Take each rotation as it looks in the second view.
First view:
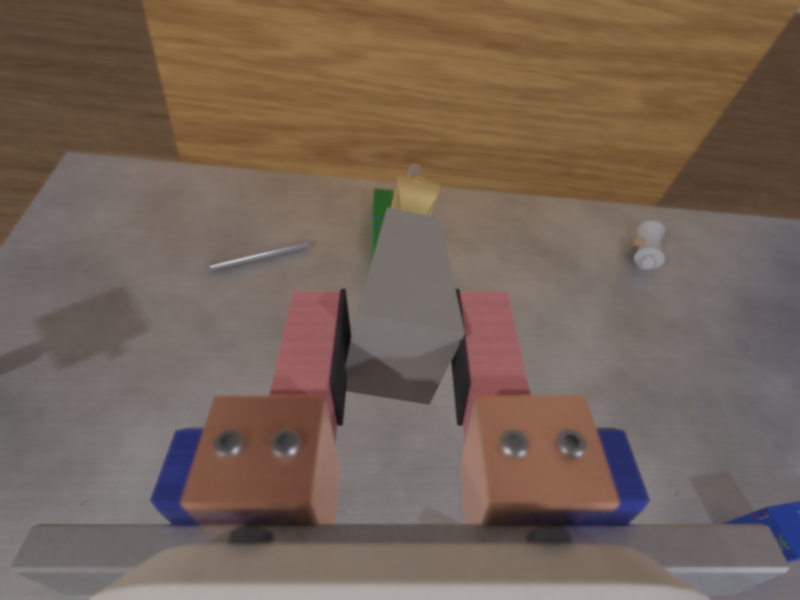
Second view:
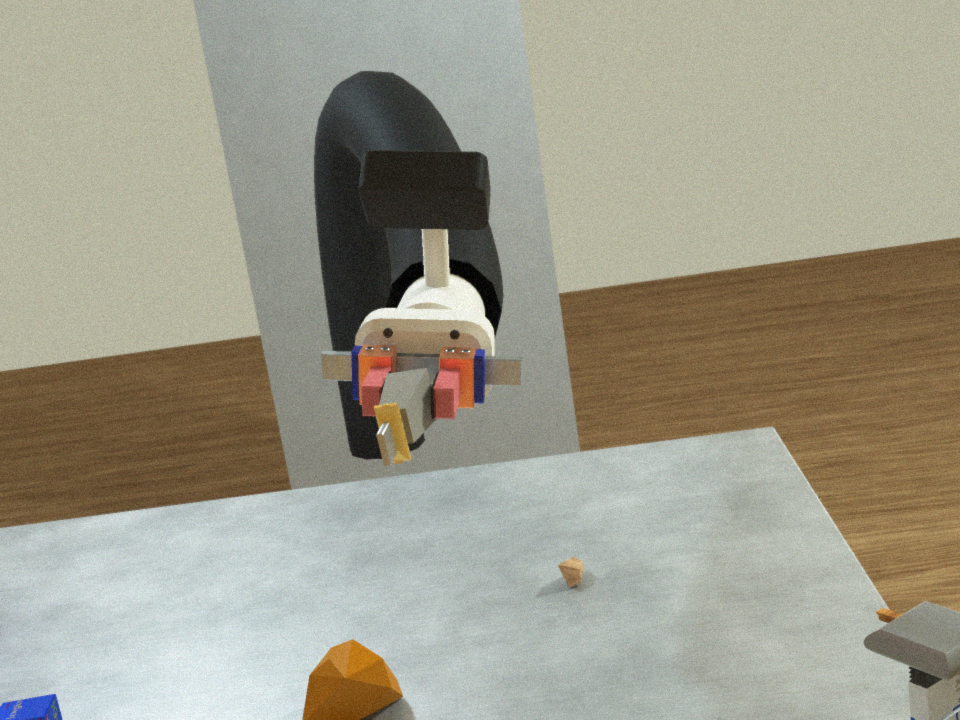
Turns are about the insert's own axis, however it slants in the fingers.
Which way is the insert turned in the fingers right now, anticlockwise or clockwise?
Anticlockwise
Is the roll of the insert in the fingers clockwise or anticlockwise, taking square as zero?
Anticlockwise
